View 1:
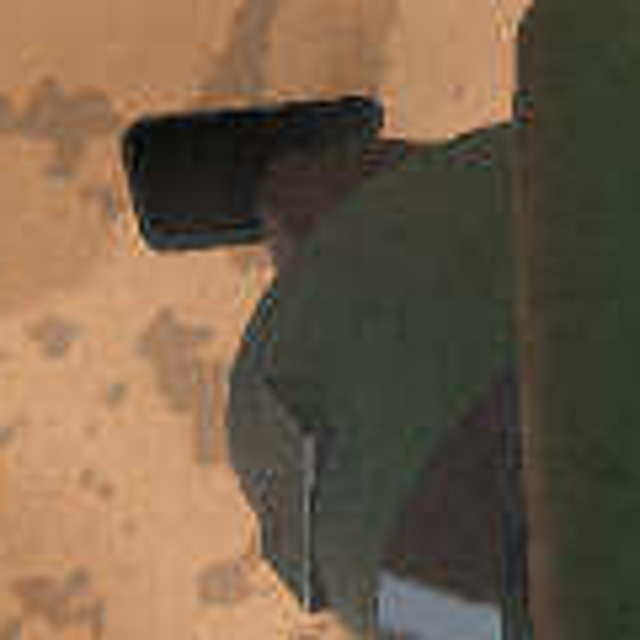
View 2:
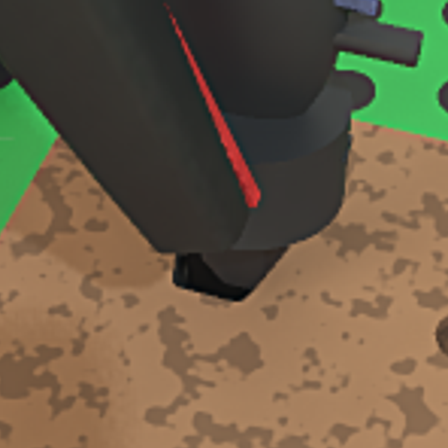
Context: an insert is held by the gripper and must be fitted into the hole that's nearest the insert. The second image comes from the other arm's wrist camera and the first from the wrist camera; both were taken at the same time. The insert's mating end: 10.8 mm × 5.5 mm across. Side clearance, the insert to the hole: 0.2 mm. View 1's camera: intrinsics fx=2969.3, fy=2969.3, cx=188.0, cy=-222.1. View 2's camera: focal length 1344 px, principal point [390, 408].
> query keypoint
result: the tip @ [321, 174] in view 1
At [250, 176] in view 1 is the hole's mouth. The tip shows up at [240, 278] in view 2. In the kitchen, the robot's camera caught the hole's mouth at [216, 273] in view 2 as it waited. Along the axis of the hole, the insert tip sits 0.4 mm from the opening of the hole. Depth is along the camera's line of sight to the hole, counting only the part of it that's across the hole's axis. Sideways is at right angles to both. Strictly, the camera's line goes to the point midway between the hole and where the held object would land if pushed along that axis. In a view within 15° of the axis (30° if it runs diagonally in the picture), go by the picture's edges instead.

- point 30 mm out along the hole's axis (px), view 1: [551, 591]
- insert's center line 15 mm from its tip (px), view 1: [485, 334]
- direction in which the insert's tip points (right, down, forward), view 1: [-0.39, -0.30, 0.87]
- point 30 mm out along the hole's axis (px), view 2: [188, 92]
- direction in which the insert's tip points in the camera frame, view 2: [-0.09, 0.57, 0.82]
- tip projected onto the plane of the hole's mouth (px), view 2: [240, 280]
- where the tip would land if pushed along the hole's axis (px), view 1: [318, 170]
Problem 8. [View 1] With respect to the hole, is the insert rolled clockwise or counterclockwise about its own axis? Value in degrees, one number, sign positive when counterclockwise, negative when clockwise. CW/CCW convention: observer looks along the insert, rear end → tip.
+3
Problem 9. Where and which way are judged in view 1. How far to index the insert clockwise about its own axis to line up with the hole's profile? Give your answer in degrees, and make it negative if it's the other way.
+3
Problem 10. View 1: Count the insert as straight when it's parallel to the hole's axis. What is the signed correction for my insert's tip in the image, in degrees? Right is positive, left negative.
5°
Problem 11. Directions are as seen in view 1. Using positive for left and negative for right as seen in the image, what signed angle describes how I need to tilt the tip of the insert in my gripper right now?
-5°
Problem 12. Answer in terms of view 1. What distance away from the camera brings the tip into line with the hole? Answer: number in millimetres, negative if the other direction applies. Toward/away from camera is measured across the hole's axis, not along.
-2.0
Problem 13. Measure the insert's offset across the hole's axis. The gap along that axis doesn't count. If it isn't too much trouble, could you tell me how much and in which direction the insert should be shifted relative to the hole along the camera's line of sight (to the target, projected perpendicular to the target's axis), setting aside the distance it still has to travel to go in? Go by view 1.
2.0 mm toward the camera
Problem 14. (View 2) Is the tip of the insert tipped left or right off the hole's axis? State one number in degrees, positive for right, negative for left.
-5
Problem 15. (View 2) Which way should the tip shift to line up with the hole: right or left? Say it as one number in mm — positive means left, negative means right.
+2.8
